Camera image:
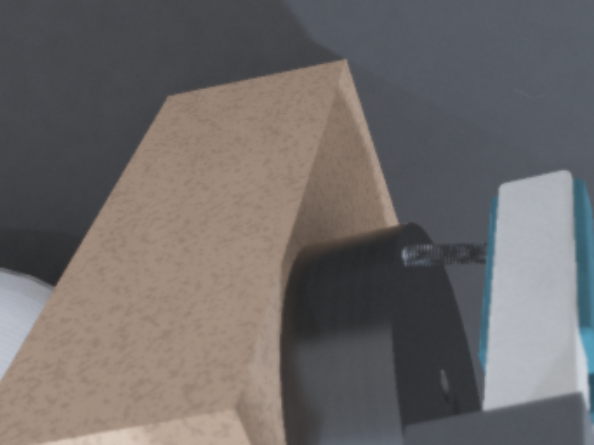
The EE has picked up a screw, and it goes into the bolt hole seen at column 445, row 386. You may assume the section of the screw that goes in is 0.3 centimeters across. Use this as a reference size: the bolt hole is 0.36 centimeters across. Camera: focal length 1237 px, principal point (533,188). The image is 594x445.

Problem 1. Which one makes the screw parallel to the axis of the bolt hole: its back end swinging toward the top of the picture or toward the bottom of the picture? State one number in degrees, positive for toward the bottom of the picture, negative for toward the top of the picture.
-9.1
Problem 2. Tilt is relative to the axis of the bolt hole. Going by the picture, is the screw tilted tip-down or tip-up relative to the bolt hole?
tip-up
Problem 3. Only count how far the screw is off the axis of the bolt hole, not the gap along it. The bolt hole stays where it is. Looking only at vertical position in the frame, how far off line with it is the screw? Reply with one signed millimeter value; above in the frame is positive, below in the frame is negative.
+19.1 mm
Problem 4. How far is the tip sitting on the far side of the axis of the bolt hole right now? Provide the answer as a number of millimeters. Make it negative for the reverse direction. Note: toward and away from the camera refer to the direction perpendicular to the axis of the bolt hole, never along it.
-19.9
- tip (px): (405,255)
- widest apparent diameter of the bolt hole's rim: 24 px
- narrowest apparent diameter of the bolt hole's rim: 5 px
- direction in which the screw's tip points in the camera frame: [-1.00, 0.03, 0.06]
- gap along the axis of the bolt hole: 1.8 mm
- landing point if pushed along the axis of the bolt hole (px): (392,257)
